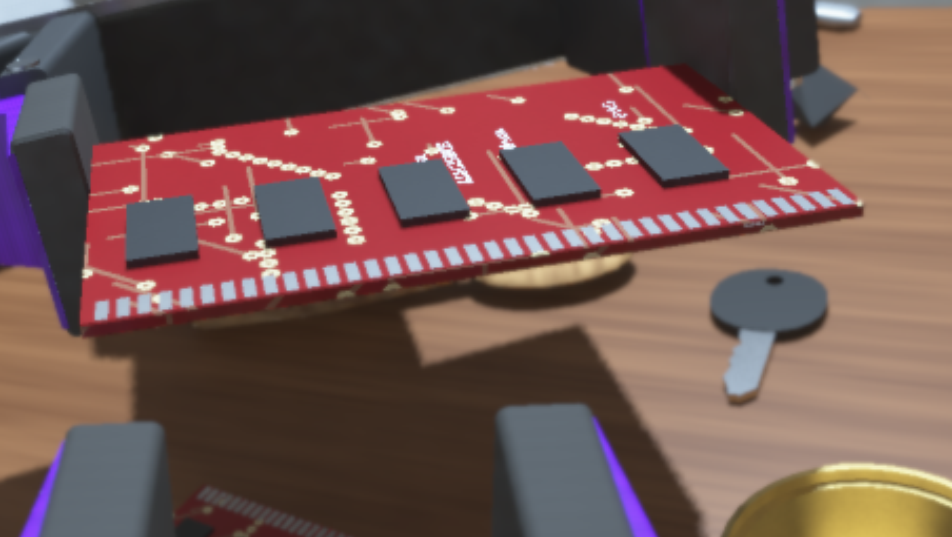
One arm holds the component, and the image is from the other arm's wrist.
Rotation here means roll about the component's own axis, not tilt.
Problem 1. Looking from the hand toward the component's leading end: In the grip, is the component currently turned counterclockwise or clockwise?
counterclockwise
